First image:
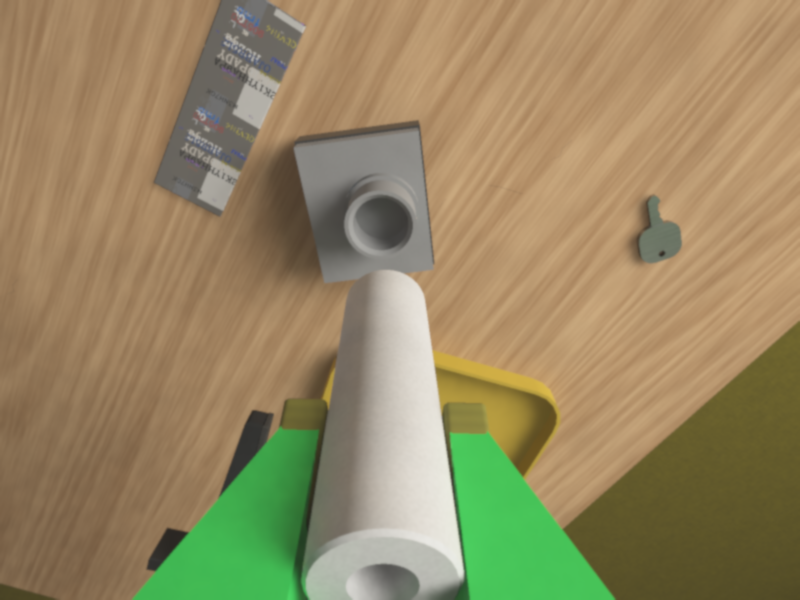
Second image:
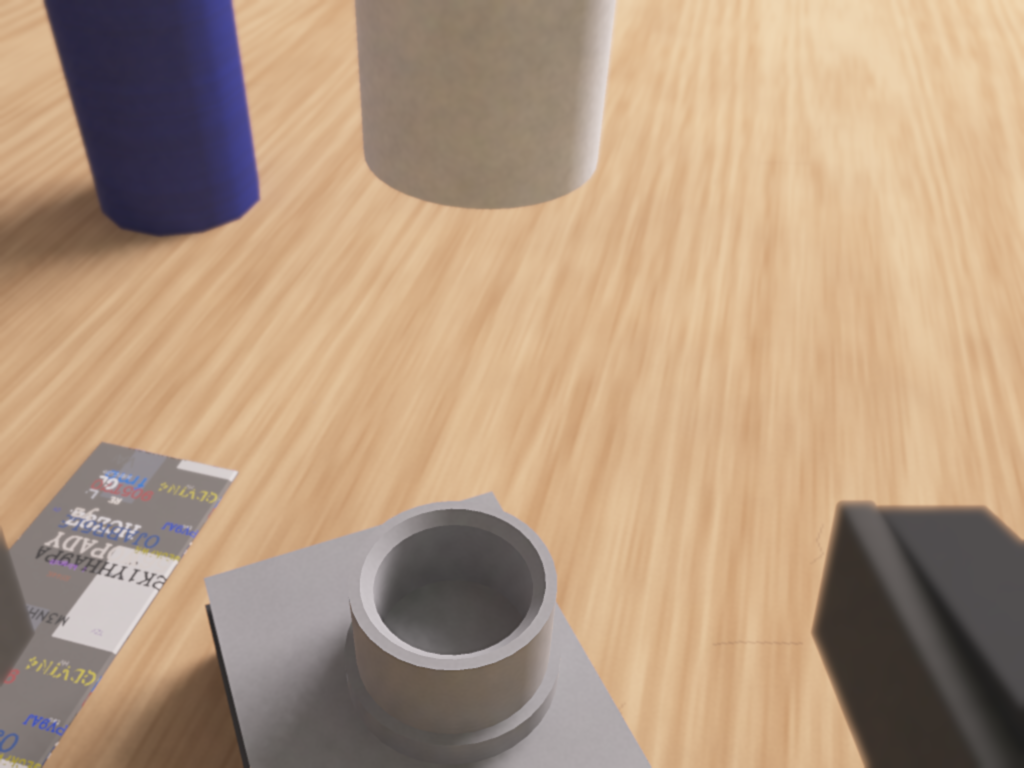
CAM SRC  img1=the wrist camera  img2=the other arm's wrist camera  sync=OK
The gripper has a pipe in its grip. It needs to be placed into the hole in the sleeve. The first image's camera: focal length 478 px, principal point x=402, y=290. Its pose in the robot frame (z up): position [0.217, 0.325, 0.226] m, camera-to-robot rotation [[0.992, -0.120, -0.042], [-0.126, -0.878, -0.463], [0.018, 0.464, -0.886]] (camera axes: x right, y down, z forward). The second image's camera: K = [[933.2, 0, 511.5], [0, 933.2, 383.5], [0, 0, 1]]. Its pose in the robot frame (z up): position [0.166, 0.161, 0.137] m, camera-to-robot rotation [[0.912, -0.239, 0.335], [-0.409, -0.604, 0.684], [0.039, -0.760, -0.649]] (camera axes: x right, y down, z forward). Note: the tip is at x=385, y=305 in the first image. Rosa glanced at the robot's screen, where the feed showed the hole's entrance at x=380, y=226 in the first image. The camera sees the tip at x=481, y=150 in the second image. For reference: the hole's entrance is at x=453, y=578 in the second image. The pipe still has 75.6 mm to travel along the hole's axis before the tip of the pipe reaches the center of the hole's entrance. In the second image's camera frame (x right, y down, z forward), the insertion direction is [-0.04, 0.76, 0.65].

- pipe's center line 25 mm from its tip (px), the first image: x=385, y=348
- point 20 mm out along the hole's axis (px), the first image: x=379, y=242
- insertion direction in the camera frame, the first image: [-0.02, -0.46, 0.89]
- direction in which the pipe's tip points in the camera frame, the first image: [-0.03, -0.46, 0.89]
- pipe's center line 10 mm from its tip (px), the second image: x=483, y=62
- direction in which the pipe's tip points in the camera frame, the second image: [-0.05, 0.76, 0.64]
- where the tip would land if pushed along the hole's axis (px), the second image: x=473, y=575
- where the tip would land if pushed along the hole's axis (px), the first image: x=387, y=226
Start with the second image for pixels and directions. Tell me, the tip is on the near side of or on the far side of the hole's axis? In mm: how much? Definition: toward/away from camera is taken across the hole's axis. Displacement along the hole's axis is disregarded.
0.6 mm to the far side
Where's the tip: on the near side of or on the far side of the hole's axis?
far side
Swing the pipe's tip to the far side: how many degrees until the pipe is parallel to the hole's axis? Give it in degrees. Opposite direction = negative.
0
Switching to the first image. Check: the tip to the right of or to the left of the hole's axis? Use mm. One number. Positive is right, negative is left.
3.3
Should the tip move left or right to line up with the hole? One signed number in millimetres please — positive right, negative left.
-3.3
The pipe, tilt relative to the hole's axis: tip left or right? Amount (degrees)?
1° left
